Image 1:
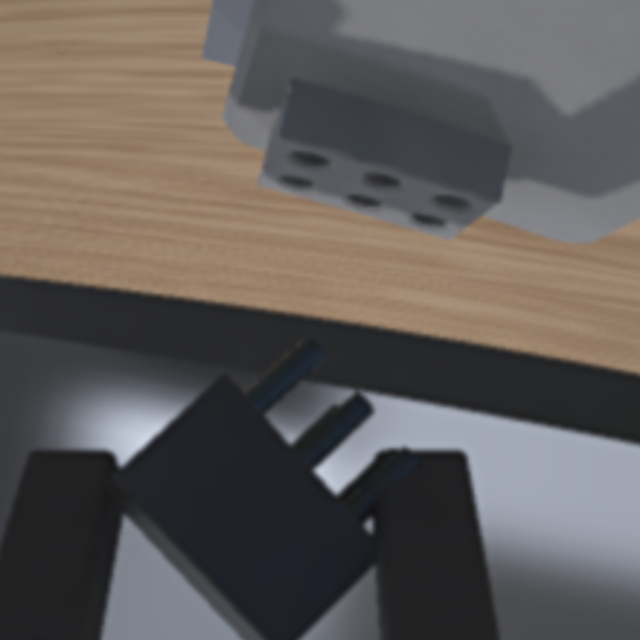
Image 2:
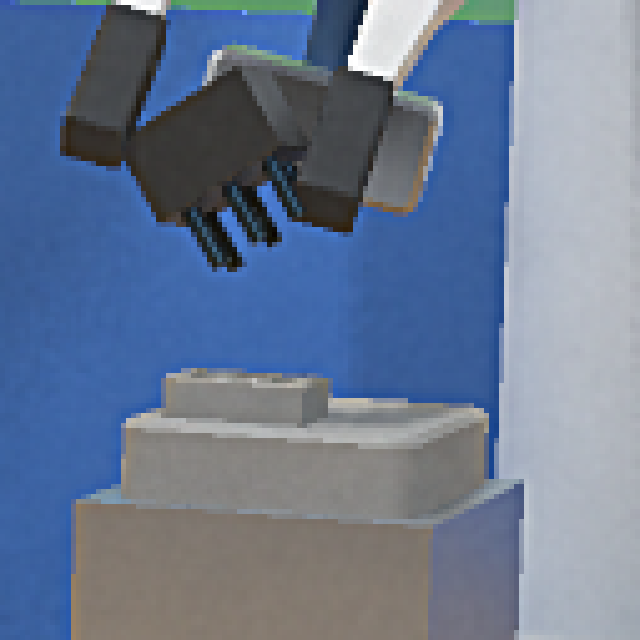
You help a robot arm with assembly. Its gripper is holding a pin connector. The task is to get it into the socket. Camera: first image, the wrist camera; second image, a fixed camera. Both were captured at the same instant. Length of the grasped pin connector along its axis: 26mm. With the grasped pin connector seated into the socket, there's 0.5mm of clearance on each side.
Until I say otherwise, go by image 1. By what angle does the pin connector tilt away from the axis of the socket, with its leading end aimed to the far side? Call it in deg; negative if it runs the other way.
+15
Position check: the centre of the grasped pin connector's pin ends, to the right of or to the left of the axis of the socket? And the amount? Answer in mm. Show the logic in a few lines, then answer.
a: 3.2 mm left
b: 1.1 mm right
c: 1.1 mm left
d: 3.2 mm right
Leading end at (353, 408), socket at (372, 193)
Gap along the axis ≈ 23.3 mm
Pushed straight in, it lands at (395, 218)
Its miss has a component of 28.2 px right
Scale that way ≈ 8.74 px/mm
Offset = 28.2 / 8.74 = 3.2 mm
=> d
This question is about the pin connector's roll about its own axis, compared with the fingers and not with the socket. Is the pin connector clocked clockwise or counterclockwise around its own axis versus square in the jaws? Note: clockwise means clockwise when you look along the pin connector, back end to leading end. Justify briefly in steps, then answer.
Across its leading end, its midline runs from (299, 348) to (405, 467)
Square in the fingers, that would run from (296, 358) to (412, 460)
So it's rolled about 21° clockwise
=> clockwise
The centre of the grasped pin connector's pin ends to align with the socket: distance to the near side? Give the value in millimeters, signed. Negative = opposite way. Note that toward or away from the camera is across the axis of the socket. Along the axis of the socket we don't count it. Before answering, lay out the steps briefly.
Image 1: leading end at (353, 408), socket at (372, 193)
Image 2: leading end at (267, 242), socket at (247, 376)
Let g be the gap along the axis, d the offset away from image 1's camera, and s the offset to the right in image 1
s ≈ 3.2 mm
In image 1 it looks 24.1 mm out along the axis: 0.94 g + 0.35 d - 0.01 s = 24.1
In image 2 it looks 22.5 mm out along the axis: 1.0 g - 0.1 d - 0.01 s = 22.5
Solving: g = 23.2 mm, d = 6.6 mm
=> +6.6
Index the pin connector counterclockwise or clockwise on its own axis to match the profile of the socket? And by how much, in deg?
counterclockwise, 2°
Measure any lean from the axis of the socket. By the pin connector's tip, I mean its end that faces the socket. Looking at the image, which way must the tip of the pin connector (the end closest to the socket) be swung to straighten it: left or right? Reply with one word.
left
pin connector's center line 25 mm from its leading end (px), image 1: (193, 560)
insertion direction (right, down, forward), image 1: [0.22, -0.97, 0.04]
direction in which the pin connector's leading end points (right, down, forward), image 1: [0.70, -0.67, 0.24]
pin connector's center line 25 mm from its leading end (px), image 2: (196, 114)
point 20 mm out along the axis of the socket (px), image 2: (251, 258)
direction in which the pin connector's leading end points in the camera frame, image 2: [0.48, 0.87, -0.10]
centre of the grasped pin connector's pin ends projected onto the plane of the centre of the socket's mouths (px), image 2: (262, 381)
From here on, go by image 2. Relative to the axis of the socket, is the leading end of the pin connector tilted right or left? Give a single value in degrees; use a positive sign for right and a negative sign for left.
+30
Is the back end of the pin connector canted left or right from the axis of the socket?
left
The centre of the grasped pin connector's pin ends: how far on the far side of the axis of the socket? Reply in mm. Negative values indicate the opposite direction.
-6.9
